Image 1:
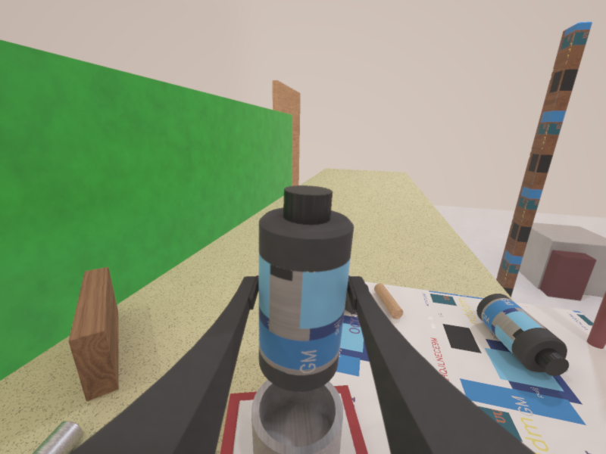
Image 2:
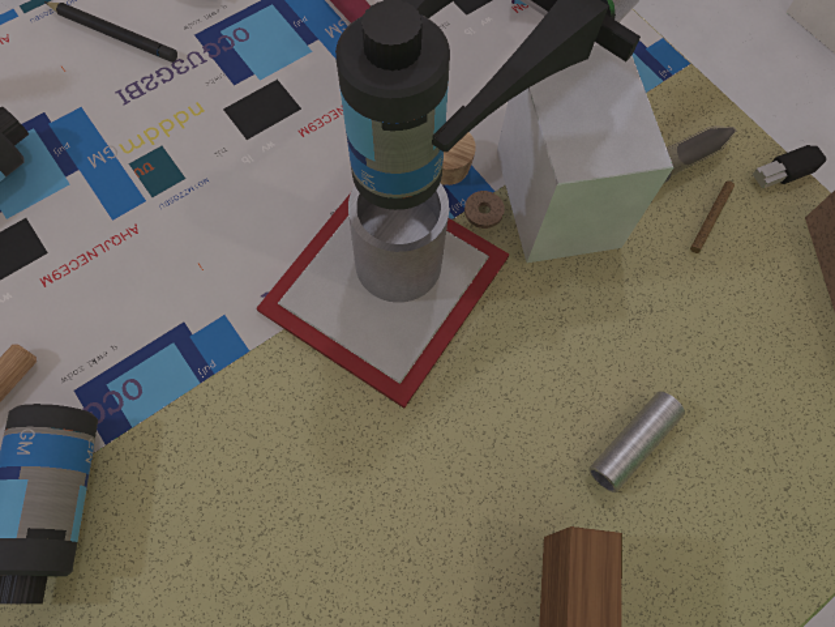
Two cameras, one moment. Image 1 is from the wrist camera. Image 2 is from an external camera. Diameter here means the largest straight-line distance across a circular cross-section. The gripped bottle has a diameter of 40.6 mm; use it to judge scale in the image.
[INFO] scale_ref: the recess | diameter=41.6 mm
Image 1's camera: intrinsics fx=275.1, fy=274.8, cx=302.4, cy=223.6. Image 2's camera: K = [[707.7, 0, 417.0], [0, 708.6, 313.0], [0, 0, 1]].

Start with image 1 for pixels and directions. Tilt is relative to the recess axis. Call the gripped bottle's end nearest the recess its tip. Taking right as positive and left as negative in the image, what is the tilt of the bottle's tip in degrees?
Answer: -2°

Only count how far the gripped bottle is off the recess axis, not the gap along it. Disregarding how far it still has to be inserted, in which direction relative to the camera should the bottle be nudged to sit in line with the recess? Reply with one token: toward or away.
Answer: toward

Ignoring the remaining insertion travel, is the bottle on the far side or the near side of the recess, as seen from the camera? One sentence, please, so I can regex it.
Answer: It is on the far side.
